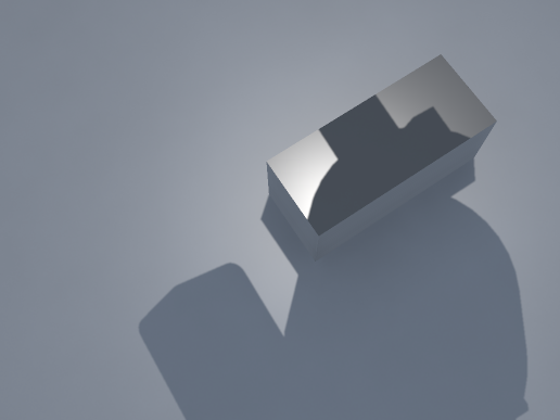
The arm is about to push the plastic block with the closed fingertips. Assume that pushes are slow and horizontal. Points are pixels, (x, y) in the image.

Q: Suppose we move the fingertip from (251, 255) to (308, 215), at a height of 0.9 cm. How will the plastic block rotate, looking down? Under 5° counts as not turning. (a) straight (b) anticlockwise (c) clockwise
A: a
